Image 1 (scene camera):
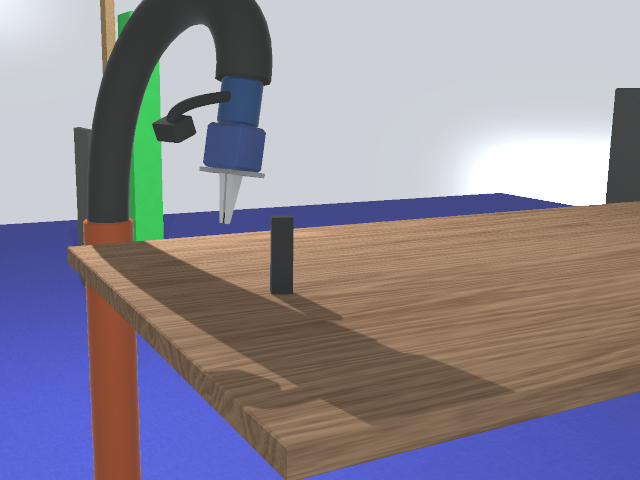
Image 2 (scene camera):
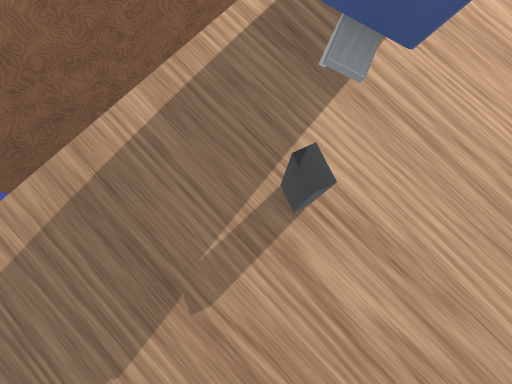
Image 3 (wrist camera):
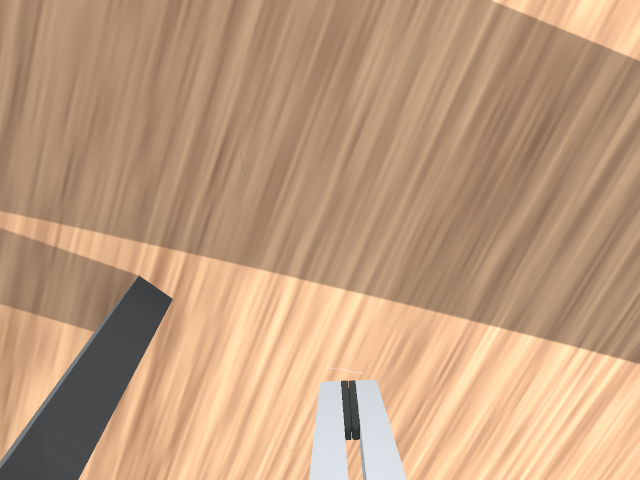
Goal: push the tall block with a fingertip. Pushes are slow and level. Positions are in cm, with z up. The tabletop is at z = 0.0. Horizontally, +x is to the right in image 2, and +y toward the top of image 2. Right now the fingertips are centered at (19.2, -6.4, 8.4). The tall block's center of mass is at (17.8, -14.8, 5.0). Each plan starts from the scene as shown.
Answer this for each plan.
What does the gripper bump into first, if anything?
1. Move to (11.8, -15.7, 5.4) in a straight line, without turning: Nothing
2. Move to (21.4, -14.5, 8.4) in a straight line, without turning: Nothing
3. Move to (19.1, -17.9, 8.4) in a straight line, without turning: The tall block
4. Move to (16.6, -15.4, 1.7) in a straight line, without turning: The tall block
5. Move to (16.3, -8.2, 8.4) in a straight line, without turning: Nothing
